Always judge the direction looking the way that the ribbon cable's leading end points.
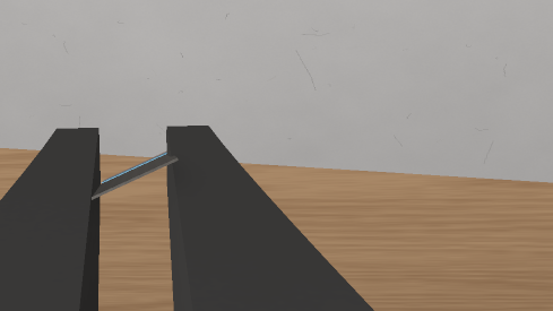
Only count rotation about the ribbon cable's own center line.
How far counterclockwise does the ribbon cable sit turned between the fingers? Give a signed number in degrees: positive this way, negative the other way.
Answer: 23
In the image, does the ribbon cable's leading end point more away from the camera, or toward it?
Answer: away
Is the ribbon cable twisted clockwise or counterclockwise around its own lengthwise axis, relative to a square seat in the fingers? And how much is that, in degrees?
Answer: counterclockwise, 23°
